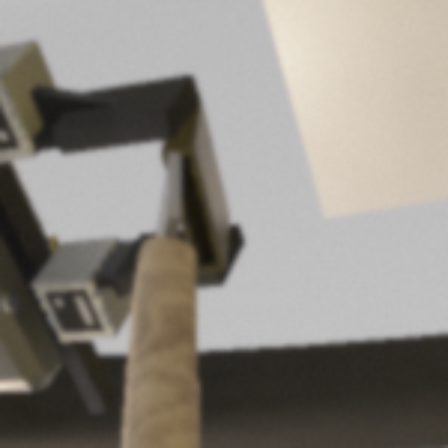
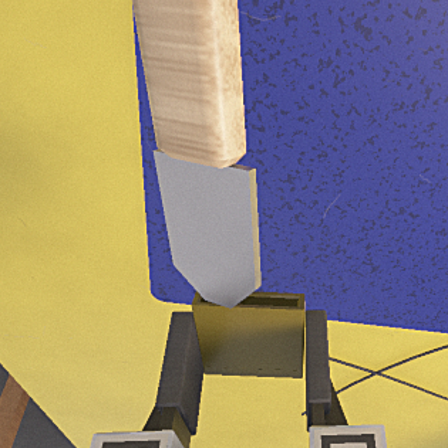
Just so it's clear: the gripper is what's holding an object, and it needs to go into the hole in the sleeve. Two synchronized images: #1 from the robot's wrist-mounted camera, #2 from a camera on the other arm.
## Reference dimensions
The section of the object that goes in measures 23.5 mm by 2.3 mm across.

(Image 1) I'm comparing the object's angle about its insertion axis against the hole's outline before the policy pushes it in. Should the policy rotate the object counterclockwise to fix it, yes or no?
Yes.
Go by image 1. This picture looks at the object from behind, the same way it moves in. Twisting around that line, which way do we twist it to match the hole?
Counterclockwise.
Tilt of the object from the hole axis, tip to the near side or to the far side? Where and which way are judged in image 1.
far side
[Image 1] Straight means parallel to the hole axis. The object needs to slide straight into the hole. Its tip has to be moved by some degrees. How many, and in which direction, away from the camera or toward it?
2 degrees, toward the camera.
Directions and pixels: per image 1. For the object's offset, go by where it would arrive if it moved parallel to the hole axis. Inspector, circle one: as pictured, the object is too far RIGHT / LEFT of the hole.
Left
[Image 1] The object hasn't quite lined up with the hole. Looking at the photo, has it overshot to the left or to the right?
It has overshot to the left.
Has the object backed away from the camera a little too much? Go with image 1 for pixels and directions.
No
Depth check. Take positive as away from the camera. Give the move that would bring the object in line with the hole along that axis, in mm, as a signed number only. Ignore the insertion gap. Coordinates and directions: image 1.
+4.4
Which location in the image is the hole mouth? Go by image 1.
[194, 214]
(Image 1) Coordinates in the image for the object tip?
[165, 191]
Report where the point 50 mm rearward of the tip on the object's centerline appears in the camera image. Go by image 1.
[162, 323]
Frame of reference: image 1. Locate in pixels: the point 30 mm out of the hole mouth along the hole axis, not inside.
[185, 289]
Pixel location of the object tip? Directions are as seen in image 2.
[219, 303]
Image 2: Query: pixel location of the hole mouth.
[249, 299]
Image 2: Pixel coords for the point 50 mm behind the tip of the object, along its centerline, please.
[192, 70]
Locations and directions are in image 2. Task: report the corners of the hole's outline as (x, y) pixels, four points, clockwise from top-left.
[202, 292], [298, 297], [297, 305], [199, 301]
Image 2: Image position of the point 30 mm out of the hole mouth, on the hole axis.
[240, 186]
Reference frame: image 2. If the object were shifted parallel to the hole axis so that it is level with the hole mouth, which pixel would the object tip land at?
[220, 308]
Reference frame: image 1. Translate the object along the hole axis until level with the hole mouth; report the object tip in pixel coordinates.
[166, 187]
